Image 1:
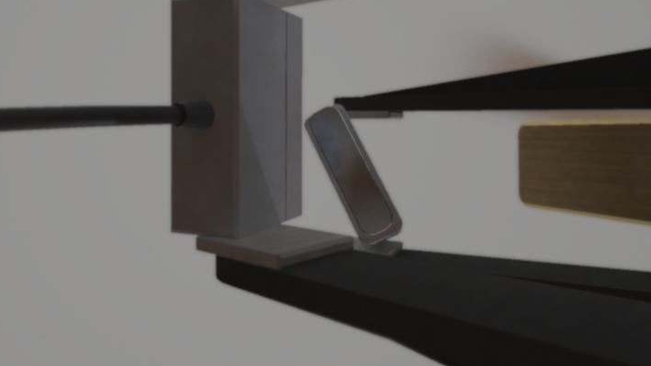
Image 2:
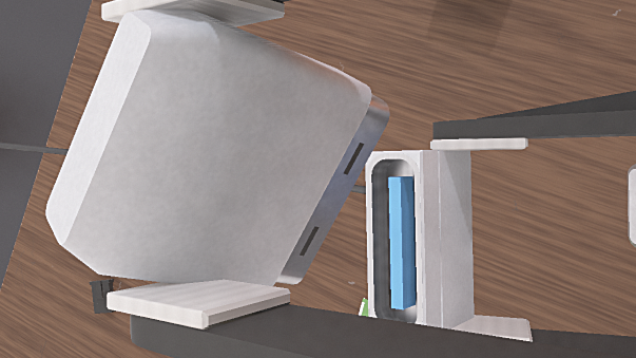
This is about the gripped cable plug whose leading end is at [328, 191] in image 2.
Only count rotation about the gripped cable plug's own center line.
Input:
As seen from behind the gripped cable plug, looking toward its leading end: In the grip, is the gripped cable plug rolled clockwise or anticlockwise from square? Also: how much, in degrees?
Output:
27.5° clockwise
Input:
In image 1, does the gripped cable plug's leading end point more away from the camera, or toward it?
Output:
Toward
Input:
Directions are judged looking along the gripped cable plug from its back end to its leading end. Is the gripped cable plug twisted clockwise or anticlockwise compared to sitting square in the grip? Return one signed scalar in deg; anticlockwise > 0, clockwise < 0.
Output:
-27.5
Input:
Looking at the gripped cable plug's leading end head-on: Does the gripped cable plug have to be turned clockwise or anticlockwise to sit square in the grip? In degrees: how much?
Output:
27.5° clockwise
